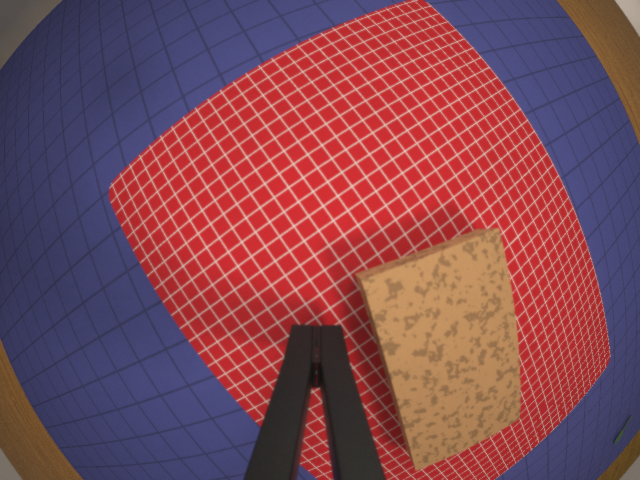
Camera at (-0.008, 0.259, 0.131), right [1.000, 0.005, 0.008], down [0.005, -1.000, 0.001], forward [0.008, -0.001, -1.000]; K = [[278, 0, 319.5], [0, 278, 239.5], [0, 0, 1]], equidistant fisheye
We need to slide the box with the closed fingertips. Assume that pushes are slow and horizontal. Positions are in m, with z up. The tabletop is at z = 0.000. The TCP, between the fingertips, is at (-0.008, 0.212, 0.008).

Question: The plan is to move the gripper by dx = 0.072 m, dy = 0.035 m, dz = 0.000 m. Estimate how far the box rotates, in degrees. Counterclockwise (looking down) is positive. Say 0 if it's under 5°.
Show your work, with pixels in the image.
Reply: The push goes from (316, 339) to (463, 264).
In the image, it goes mostly right.
The center of mass is at (454, 361).
The push's line passes above the center of mass.
Pushing right, above the center of mass, turns it clockwise.
Answer: -44

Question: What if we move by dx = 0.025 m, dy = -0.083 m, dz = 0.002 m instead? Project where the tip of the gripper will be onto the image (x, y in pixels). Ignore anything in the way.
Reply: (359, 465)

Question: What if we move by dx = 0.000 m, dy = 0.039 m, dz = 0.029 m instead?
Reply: (316, 261)

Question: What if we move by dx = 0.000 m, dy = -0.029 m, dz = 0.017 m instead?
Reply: (316, 412)
